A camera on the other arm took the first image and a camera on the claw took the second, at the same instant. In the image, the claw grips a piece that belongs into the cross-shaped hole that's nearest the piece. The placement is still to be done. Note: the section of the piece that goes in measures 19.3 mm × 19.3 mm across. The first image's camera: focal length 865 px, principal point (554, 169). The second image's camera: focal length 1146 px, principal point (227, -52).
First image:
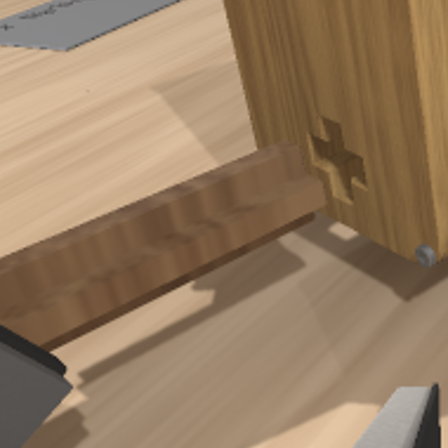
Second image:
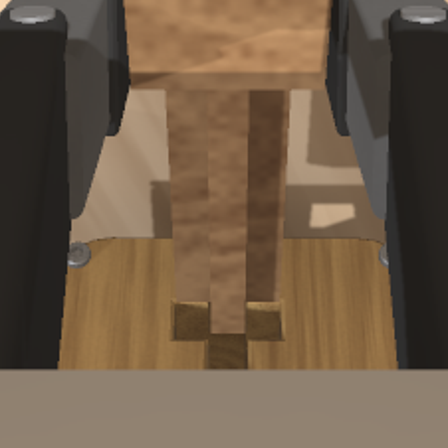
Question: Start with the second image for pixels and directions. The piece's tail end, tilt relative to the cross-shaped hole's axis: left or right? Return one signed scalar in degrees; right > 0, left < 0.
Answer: 0
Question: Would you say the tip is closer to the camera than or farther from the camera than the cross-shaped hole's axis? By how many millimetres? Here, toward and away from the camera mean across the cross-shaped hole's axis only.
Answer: 0.6 mm farther
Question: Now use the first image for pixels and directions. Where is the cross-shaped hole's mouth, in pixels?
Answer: (336, 161)
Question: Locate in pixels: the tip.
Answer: (301, 179)
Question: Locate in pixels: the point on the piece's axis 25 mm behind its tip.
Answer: (201, 225)
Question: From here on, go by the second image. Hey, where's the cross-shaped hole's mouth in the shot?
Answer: (227, 319)
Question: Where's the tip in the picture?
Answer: (227, 288)
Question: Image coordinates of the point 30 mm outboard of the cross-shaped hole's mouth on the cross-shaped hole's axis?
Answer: (228, 228)
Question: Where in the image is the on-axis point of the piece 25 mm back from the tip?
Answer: (227, 208)
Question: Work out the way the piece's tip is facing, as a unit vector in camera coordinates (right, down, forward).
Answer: [0.00, 0.76, 0.65]
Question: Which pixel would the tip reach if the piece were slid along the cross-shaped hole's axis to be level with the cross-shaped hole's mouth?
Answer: (227, 317)
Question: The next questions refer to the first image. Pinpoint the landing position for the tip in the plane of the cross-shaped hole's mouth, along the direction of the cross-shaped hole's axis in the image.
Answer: (336, 163)
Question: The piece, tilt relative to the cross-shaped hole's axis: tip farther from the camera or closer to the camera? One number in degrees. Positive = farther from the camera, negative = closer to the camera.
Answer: 0
